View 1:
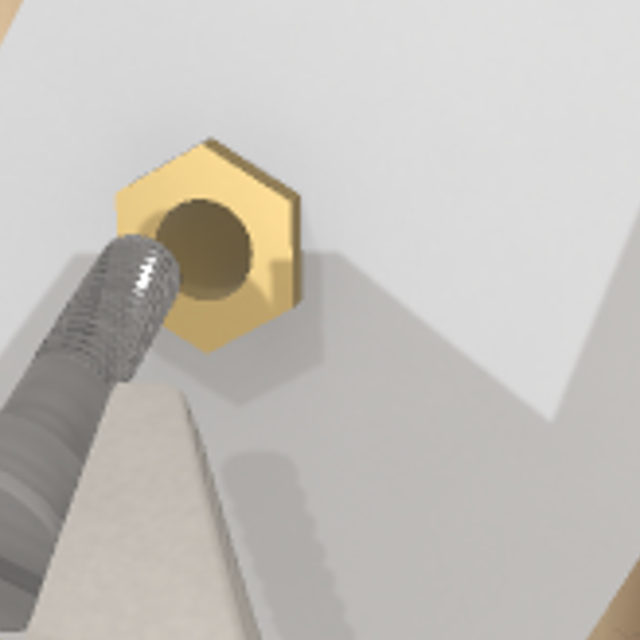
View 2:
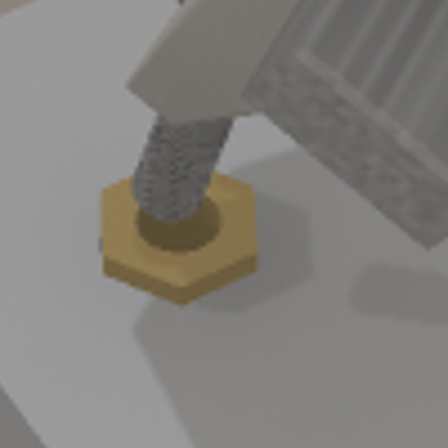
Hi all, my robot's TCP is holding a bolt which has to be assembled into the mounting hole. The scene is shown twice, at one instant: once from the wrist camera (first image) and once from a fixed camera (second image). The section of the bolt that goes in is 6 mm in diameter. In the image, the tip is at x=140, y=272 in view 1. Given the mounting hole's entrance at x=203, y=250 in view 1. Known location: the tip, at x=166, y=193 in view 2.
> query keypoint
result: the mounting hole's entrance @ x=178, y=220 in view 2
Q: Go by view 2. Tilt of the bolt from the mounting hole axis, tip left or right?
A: Left
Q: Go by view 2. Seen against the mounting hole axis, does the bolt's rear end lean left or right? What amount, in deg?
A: 13 degrees right
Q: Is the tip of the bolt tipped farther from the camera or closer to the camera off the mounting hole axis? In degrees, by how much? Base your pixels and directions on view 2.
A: 6 degrees farther
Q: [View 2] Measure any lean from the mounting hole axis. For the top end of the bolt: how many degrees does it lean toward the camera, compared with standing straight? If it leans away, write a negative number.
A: +6°
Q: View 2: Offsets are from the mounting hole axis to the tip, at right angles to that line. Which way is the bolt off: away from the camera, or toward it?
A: toward
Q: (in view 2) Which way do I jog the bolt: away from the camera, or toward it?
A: away
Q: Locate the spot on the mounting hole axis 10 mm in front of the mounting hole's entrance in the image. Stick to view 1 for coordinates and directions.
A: x=156, y=285
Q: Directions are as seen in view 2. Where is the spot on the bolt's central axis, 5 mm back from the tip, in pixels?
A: x=180, y=157
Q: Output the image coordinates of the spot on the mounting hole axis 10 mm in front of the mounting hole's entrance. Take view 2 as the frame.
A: x=178, y=137
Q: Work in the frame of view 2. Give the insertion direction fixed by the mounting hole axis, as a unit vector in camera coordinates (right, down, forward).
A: [0.05, 0.66, 0.75]
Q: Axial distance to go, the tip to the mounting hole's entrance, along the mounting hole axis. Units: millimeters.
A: 5.9 mm
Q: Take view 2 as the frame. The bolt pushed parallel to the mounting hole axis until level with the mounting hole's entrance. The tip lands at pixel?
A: x=166, y=241
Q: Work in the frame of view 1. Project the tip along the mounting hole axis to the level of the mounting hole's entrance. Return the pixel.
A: x=168, y=252
